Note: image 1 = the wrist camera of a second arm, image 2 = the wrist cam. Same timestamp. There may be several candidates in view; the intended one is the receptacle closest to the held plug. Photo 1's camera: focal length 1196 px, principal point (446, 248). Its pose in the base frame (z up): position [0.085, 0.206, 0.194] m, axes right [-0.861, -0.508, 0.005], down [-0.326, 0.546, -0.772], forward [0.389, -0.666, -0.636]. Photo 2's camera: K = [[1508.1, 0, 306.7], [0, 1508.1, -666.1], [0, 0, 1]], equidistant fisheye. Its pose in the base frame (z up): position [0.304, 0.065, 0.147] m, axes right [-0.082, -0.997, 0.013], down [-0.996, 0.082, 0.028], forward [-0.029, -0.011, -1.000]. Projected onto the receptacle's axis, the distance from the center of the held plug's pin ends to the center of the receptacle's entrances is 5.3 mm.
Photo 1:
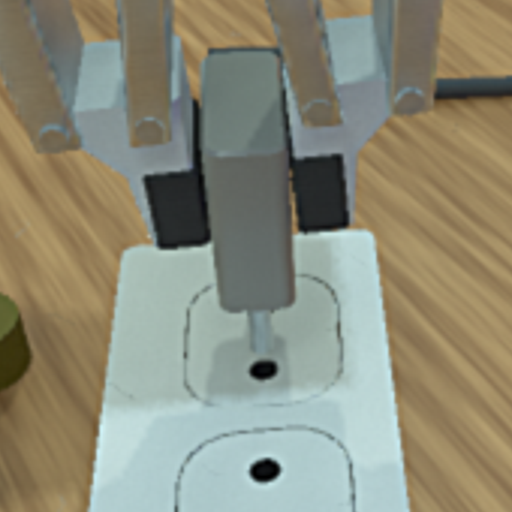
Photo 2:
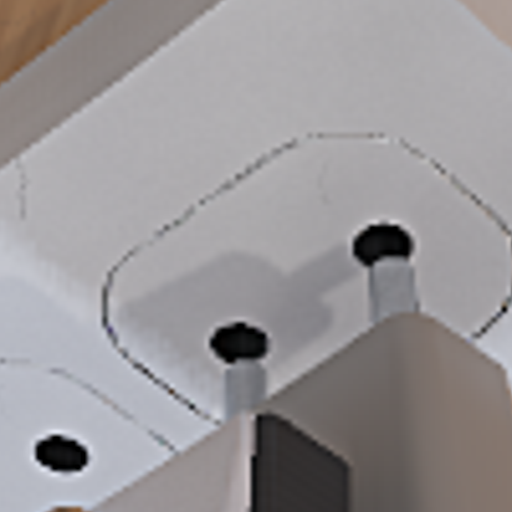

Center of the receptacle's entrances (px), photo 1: (263, 337)
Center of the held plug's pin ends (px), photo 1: (260, 315)
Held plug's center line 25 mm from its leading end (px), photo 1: (252, 218)
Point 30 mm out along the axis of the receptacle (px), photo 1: (248, 222)
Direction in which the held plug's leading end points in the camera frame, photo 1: [-0.04, 0.77, 0.64]
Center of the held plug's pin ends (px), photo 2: (317, 324)
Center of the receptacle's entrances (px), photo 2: (310, 297)
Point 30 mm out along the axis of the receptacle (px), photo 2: (315, 504)
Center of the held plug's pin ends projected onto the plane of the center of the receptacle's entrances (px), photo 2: (316, 292)
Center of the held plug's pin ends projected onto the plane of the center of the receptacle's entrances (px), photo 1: (262, 334)
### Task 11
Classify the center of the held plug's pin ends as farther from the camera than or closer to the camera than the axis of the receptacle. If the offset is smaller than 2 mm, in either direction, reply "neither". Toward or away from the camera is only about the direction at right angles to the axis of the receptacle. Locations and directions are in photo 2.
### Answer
neither
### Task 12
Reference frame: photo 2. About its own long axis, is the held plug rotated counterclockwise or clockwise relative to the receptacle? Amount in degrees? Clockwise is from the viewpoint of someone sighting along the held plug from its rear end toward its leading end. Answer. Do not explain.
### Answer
2° counterclockwise
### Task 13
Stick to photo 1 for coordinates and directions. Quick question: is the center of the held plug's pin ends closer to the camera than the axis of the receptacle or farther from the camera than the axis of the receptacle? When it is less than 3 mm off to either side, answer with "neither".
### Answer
neither
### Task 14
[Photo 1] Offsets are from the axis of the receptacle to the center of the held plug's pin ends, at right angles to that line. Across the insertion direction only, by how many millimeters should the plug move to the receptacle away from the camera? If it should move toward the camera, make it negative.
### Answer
-0.9 mm
